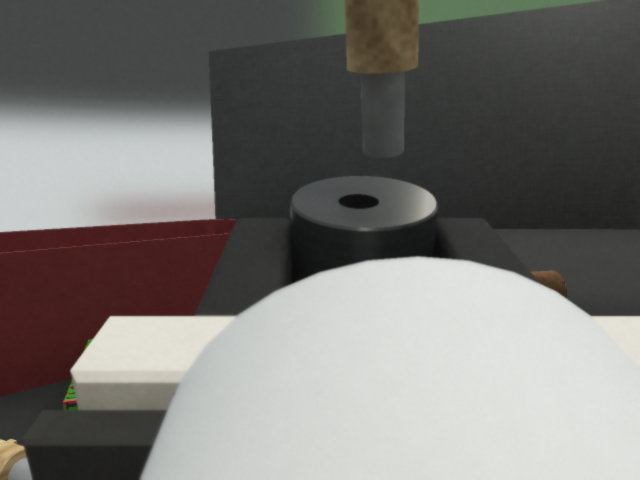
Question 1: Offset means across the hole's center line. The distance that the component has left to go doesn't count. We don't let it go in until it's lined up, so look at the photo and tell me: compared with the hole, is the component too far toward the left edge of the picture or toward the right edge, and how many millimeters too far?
Toward the right edge, 4.6 mm
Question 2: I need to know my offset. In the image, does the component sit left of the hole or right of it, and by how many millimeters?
Right of it, 4.6 mm
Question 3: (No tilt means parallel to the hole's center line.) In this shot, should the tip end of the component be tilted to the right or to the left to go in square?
It should be tilted to the left.
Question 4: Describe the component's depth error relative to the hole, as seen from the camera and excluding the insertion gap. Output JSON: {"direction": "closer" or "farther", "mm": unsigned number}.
{"direction": "closer", "mm": 1.5}
